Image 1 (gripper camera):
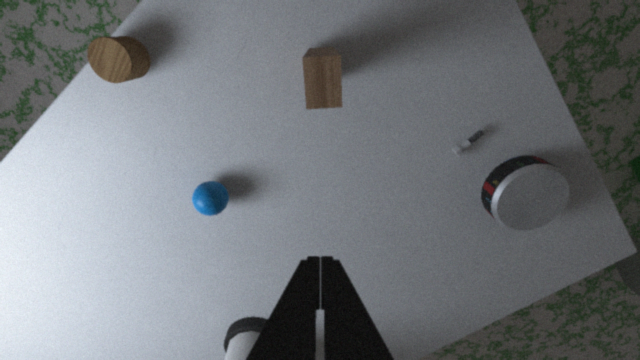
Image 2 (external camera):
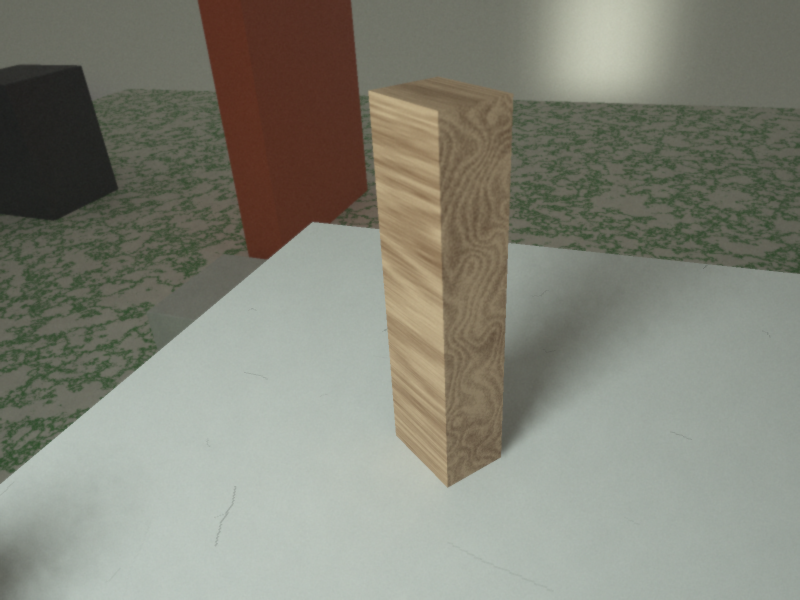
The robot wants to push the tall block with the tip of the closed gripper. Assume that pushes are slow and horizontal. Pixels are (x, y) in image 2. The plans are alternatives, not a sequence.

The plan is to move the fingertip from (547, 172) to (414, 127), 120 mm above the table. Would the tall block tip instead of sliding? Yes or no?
Yes

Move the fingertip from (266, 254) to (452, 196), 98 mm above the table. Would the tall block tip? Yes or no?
Yes
